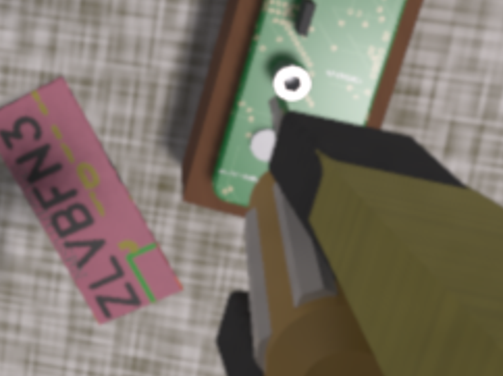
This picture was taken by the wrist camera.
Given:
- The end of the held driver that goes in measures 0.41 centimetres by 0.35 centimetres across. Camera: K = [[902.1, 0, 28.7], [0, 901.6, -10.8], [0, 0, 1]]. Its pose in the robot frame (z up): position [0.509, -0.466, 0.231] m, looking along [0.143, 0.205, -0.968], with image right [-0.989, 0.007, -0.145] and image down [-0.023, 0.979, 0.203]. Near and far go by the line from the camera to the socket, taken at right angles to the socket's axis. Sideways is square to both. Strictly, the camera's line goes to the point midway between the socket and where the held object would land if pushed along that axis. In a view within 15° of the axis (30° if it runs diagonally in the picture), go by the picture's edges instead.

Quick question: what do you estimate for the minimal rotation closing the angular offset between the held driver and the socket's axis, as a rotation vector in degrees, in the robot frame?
[-2, -3, 0]

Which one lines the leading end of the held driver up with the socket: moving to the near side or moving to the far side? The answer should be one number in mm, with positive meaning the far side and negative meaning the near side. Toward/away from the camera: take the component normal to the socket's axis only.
5

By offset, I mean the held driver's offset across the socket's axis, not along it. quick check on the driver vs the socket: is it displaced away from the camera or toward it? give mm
toward the camera, 5 mm
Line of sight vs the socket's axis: 19 degrees

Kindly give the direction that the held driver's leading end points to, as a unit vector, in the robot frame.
[-0.05, 0.03, -1.00]
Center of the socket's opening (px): [292, 83]

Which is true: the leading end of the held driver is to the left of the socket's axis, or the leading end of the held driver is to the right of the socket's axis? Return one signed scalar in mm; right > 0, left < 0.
-4

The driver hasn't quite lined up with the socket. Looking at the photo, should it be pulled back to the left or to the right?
It should be pulled back to the right.

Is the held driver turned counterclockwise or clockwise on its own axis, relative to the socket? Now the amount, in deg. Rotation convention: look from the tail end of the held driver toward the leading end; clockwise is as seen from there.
Hard to tell from this view: somewhere between 19 degrees clockwise and 9 degrees counterclockwise. I'd look again from closer, or from another side.
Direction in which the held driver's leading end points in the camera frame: [0.19, -0.17, 0.97]
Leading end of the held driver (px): [278, 103]

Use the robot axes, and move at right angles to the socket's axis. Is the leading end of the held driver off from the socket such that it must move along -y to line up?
No

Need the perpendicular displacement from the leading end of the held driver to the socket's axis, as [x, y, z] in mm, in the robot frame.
[-5.9, 2.8, 0.0]
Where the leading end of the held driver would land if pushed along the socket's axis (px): [265, 70]

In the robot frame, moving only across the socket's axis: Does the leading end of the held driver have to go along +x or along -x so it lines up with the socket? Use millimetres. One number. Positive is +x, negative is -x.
-6

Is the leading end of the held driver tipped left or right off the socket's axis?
Right

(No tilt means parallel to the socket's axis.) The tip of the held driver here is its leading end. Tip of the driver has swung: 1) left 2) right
2

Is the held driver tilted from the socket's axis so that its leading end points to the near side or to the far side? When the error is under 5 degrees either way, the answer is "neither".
neither

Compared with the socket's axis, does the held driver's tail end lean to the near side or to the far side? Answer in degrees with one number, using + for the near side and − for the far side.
3
